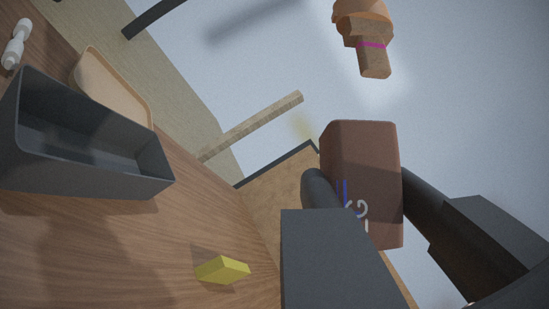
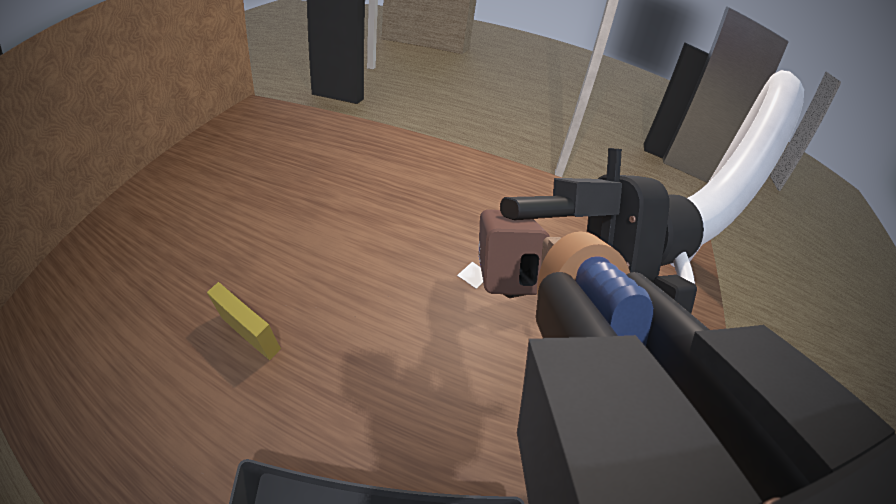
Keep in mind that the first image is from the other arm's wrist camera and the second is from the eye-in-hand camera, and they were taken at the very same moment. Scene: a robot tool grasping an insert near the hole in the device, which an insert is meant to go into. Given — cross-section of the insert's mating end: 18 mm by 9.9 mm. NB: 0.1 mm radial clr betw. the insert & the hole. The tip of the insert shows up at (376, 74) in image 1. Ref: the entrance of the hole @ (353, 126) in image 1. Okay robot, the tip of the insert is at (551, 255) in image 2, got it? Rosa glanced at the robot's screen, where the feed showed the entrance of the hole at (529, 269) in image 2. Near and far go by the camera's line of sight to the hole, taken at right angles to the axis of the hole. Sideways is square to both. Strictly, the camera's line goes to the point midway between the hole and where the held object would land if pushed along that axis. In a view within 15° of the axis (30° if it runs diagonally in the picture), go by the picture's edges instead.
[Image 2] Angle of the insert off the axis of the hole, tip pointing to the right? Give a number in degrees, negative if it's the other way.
-1

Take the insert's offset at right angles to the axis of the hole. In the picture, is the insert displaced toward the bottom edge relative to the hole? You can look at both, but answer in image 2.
No

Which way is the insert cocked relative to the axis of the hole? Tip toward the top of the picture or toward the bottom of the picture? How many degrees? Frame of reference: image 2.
0°
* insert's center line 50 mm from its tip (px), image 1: (361, 11)
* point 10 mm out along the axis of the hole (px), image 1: (351, 108)
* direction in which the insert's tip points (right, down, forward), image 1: [0.00, 0.98, -0.20]
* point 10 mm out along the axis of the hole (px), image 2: (532, 276)
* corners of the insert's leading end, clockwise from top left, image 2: (543, 237), (563, 237), (560, 273), (540, 273)
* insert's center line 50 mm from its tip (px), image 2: (588, 299)
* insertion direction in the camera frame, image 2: [0.03, -0.27, 0.96]
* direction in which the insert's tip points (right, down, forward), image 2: [0.01, -0.27, 0.96]
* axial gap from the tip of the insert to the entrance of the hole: 30 mm
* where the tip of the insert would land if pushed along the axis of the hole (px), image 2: (538, 239)
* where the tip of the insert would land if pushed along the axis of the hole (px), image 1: (385, 124)
